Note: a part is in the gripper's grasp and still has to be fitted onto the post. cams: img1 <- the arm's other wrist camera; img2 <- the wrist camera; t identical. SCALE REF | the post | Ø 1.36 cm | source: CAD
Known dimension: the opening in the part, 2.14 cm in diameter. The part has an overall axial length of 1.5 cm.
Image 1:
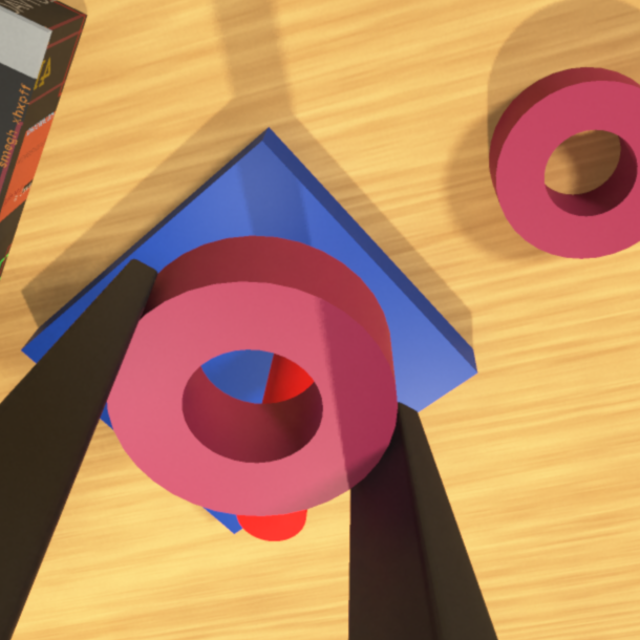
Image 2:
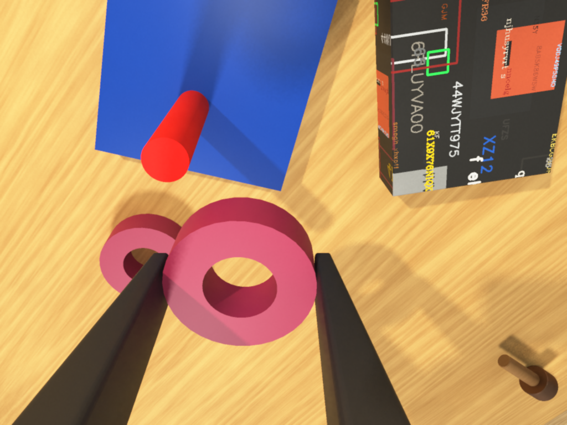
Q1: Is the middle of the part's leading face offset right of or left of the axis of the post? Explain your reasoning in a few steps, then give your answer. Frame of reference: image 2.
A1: Leading end at [244, 259], post at [165, 160]
Gap along the axis ≈ 3.6 mm
Pushed straight on, it lands at [244, 253]
Its miss has a component of 95.4 px right
Scale that way ≈ 3.32 px/mm
Offset = 95.4 / 3.32 = 28.7 mm
Answer: right
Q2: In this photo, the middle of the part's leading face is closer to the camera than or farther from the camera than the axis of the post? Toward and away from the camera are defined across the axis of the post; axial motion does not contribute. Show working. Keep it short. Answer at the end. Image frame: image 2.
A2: Image 2: leading end at [244, 259], post at [165, 160]
Image 1: leading end at [260, 352], post at [271, 514]
Let g be the gap along the axis, d the offset away from image 2's camera, and s the offset to the right in image 2
s ≈ 28.8 mm
In image 2 it looks 16.6 mm out along the axis: 0.39 g + 0.88 d - 0.27 s = 16.6
In image 1 it looks -25.3 mm out along the axis: 0.69 g - 0.57 d - 0.45 s = -25.3
Solving: g = 3.7 mm, d = 26.1 mm
Answer: farther
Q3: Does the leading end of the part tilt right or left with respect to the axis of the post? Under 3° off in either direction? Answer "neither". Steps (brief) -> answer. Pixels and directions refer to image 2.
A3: Leading end at [244, 259]
10 mm back along its center line: [241, 278]
If it were straight, that would be at [243, 278]
The difference has a component of 2.2 px left
At about 3.36 px/mm, that's 2.2 / 3.36 = 0.7 mm
Its back end leans asin(0.7 / 10) = 4° that way, so its leading end points right
Answer: right
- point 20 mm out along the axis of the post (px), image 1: [256, 598]
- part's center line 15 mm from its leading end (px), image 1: [252, 408]
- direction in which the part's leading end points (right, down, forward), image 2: [0.00, -0.45, 0.89]
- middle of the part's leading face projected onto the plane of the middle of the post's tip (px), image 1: [263, 341]
